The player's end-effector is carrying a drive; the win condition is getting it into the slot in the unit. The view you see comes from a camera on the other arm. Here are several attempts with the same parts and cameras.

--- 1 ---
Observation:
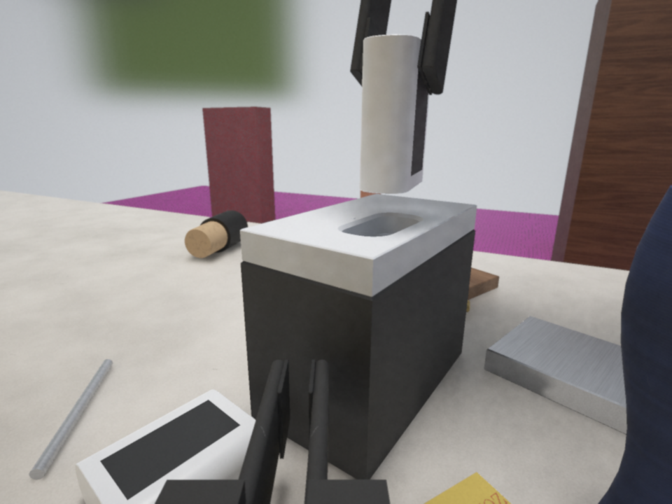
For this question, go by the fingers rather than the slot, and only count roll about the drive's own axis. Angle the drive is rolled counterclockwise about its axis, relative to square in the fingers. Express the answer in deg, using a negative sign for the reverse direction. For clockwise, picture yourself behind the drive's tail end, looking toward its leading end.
2
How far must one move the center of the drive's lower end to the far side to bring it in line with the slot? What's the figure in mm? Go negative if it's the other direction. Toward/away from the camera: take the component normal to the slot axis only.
-4.9
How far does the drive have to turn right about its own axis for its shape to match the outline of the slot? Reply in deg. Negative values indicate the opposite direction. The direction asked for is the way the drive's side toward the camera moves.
-12
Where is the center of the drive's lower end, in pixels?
(392, 184)
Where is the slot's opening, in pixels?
(382, 223)

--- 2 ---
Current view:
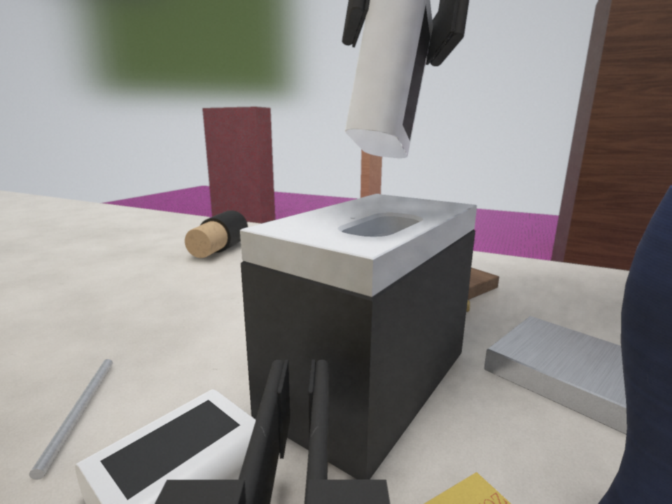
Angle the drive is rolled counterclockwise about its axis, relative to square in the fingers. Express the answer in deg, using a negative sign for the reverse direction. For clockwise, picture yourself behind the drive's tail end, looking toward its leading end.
-25
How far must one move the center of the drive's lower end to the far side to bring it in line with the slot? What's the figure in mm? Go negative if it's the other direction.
4.2
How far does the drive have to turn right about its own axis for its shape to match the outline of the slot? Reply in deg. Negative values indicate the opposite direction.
-16
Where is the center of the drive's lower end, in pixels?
(378, 145)
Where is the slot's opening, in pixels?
(382, 223)

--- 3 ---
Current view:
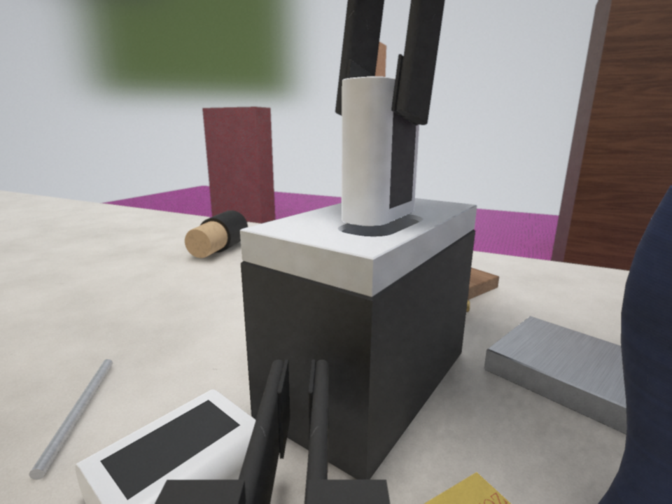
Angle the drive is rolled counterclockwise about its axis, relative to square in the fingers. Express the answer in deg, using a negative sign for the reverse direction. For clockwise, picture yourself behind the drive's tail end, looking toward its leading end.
0
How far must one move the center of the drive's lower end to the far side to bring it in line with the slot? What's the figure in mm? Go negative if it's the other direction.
-4.5
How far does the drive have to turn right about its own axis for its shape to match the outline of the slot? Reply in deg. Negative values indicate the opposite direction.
-2
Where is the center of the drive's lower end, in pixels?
(379, 215)
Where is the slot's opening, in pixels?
(382, 223)

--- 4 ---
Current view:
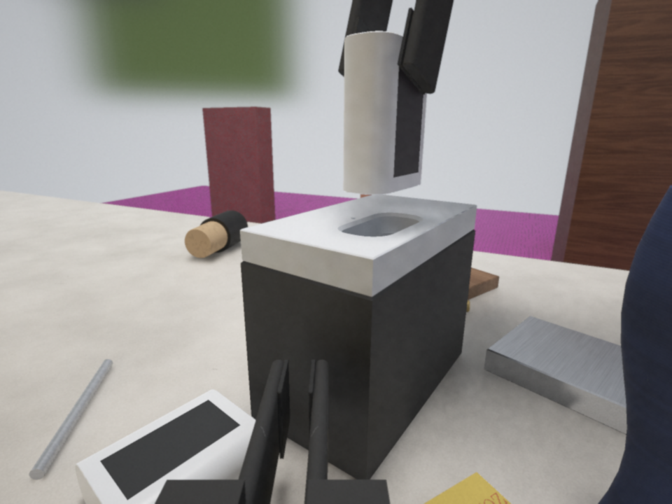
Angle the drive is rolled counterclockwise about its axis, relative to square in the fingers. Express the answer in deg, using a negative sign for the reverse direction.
0
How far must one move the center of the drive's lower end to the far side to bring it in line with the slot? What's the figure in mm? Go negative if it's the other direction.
0.0
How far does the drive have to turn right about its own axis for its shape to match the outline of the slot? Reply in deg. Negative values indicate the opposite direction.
0
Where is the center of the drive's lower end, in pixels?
(384, 187)
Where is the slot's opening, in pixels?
(382, 223)
